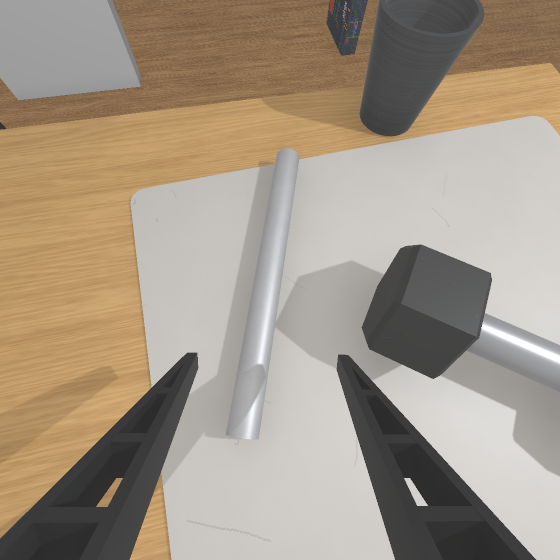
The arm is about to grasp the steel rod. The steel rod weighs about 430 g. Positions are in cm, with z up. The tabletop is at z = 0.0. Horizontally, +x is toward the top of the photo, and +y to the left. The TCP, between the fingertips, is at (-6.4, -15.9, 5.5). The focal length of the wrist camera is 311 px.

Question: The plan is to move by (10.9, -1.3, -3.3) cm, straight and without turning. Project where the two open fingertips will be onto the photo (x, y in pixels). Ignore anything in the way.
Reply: (242, 206) and (335, 209)

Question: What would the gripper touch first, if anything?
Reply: Nothing

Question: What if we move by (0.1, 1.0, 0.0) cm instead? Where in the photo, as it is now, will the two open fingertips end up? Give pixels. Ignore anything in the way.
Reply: (177, 357) and (316, 359)

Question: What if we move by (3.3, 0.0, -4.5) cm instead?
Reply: (217, 316) and (319, 318)
